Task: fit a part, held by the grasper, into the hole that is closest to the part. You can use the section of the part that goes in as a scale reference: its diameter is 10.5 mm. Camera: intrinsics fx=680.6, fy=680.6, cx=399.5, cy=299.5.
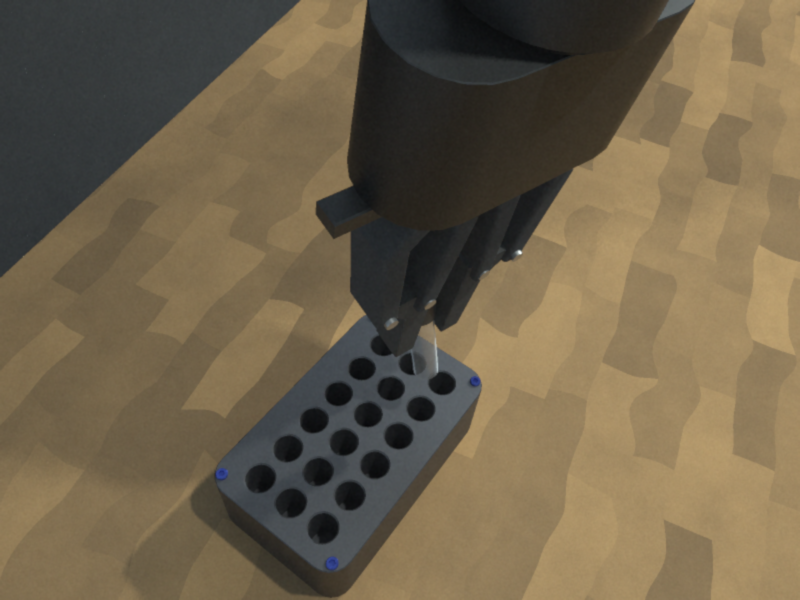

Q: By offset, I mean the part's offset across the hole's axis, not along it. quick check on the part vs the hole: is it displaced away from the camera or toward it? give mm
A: toward the camera, 2 mm

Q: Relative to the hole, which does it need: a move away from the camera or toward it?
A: away

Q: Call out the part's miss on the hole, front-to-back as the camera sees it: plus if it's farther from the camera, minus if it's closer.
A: -2 mm

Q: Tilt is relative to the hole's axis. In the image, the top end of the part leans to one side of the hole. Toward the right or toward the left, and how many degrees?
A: Toward the left, 9°

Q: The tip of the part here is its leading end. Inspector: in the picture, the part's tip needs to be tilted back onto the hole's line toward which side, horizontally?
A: Left
